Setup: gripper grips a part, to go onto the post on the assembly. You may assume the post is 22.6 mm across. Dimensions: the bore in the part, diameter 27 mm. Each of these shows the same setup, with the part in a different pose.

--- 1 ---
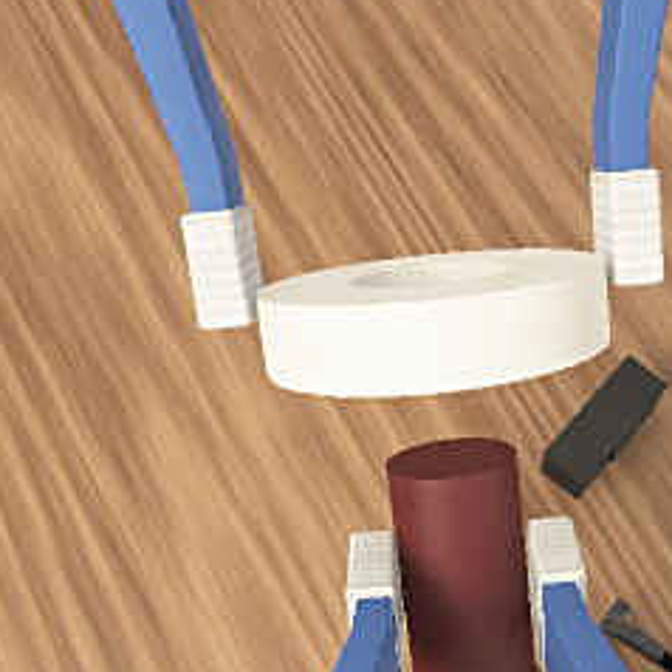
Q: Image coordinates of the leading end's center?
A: (439, 352)
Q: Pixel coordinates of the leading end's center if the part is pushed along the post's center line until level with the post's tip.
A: (451, 457)

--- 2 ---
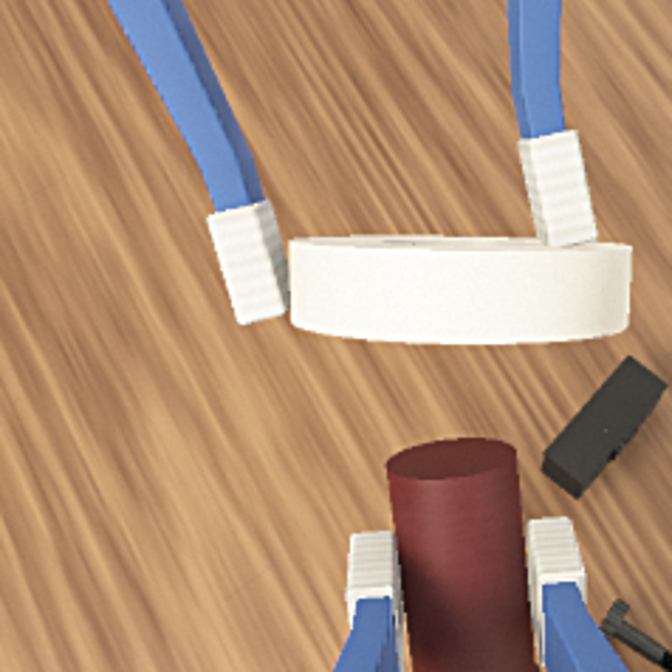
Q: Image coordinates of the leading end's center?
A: (460, 321)
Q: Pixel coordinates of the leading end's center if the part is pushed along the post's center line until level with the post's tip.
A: (473, 447)

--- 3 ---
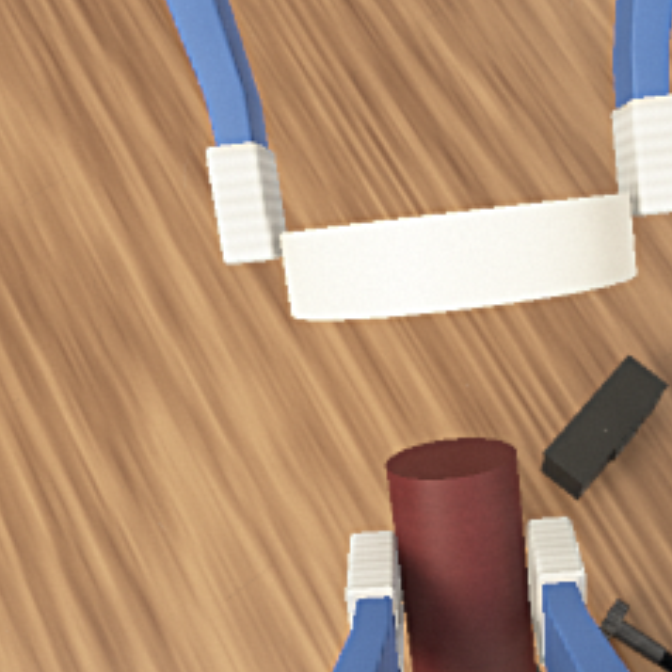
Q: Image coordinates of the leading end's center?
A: (464, 294)
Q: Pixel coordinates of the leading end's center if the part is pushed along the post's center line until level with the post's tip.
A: (480, 452)

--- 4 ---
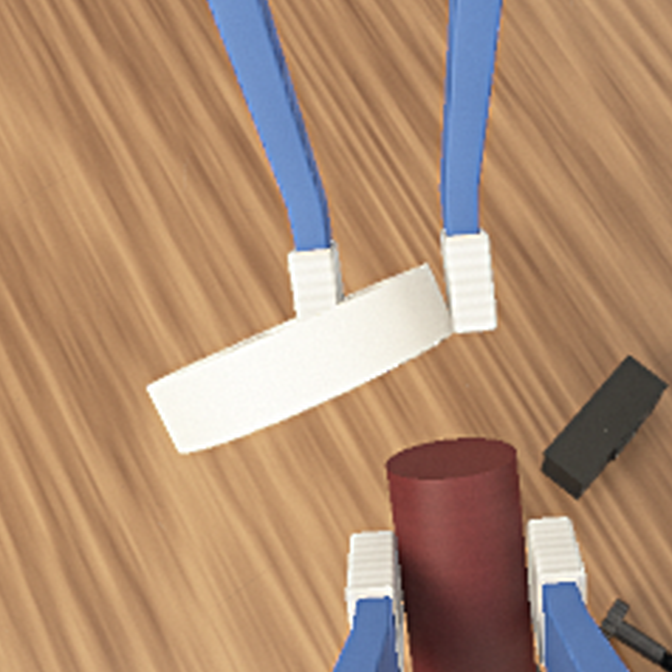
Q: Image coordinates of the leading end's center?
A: (319, 387)
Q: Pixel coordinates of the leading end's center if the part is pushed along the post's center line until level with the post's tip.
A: (326, 434)

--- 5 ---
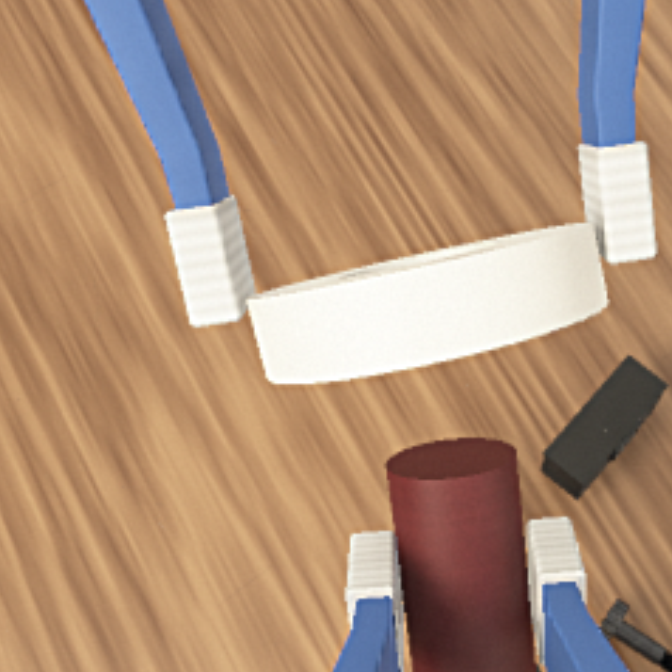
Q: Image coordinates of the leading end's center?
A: (438, 338)
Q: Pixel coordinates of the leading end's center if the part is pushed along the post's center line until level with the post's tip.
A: (452, 460)

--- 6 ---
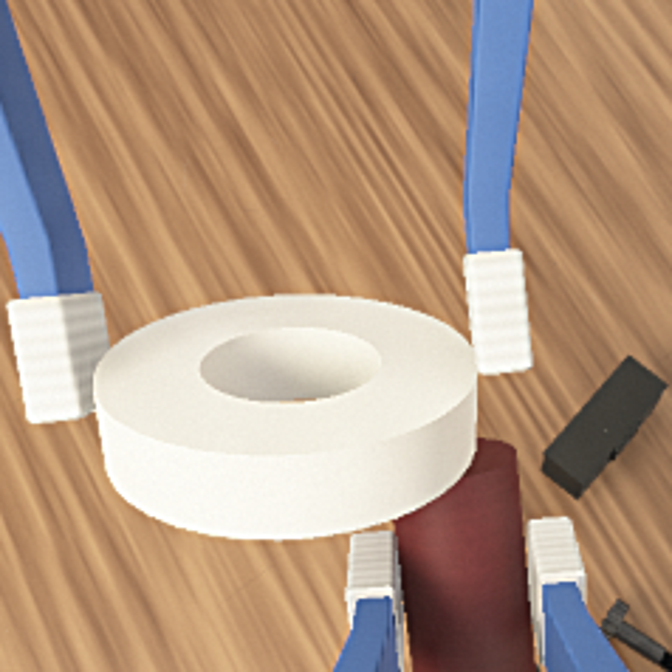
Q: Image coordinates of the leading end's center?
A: (296, 438)
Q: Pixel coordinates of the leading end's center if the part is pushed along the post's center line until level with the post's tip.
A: (305, 495)
